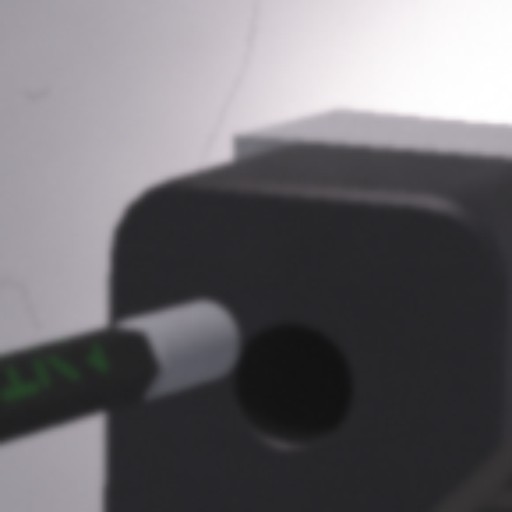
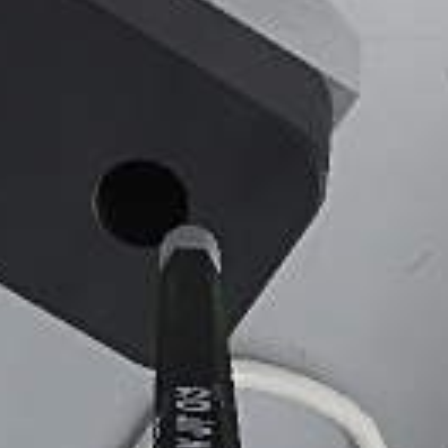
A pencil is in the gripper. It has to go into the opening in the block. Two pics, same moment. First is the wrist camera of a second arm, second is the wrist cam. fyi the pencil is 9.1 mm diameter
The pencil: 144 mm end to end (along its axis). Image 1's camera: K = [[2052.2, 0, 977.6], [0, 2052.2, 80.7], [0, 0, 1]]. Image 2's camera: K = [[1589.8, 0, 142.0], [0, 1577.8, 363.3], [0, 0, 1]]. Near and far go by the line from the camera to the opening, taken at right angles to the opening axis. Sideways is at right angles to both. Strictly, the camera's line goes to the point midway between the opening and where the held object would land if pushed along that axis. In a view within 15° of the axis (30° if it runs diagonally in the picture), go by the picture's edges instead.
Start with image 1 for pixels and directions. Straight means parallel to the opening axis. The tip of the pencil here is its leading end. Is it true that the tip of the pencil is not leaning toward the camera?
No

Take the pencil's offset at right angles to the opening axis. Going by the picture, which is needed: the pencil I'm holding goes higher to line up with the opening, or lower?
lower

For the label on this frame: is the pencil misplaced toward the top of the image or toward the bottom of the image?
Top

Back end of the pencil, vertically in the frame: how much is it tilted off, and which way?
7°, up

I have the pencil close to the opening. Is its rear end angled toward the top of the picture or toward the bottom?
Top
